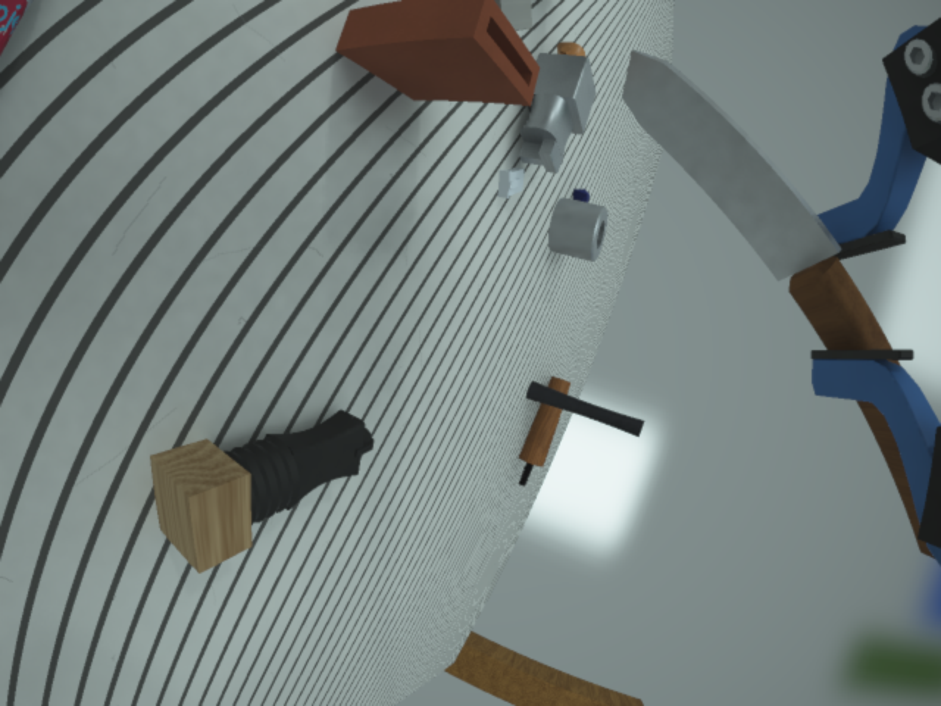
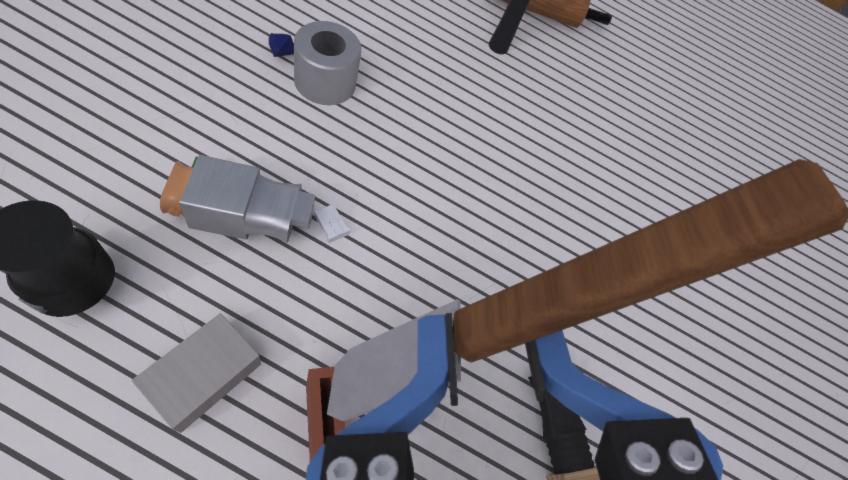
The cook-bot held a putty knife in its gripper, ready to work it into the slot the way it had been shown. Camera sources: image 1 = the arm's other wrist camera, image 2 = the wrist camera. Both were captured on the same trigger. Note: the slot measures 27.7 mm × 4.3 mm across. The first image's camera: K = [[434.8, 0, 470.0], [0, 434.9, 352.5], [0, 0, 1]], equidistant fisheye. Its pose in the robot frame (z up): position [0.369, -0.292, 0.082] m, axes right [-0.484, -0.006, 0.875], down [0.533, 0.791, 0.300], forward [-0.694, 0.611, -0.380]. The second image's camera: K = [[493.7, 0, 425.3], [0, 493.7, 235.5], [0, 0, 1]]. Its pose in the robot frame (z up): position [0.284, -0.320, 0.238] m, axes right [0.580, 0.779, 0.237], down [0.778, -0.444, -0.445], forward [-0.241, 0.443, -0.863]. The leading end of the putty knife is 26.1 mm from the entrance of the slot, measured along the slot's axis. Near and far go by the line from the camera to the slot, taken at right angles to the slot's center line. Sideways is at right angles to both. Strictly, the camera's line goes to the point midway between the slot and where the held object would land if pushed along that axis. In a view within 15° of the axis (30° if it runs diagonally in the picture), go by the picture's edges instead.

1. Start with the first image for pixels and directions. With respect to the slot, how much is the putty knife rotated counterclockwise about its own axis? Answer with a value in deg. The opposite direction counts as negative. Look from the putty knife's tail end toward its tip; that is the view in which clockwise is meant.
-18

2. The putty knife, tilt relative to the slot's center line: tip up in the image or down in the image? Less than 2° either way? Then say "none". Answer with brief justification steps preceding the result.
Tip at (627, 75)
50 mm back along its center line: (789, 243)
If it were straight, that would be at (843, 132)
The difference has a component of 115.4 px down in the image
At about 4.53 px/mm, that's 115.4 / 4.53 = 25.5 mm
Its tail end leans asin(25.5 / 50) = 31° that way, so its tip points up in the image
Answer: up

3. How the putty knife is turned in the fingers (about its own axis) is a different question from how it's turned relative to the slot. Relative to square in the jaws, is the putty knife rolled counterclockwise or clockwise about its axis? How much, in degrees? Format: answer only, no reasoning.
clockwise, 6°

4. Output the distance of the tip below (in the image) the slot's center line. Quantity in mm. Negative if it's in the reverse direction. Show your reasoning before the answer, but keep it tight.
Tip at (627, 75), slot at (512, 54)
Gap along the axis ≈ 26.1 mm
Pushed straight in, it lands at (519, 64)
Its miss has a component of 9.6 px down in the image
Scale that way ≈ 3.94 px/mm
Offset = 9.6 / 3.94 = 2.4 mm
Answer: 2.4

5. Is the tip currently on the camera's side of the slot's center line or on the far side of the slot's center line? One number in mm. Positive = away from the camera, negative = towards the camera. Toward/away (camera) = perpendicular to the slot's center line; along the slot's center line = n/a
4.4

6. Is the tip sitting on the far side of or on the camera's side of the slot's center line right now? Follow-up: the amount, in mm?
far side, 4.4 mm
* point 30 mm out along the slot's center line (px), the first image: (642, 66)
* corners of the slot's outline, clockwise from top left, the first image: (490, 15), (532, 73), (529, 87), (486, 31)
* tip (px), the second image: (331, 389)
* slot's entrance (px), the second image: (327, 414)
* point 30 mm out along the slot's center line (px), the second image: (333, 402)
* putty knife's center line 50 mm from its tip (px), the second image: (442, 344)
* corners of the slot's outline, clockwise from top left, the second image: (319, 378), (330, 377), (336, 453), (324, 455)
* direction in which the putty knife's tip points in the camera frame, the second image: [-0.73, 0.42, 0.54]
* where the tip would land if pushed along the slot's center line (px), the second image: (326, 401)
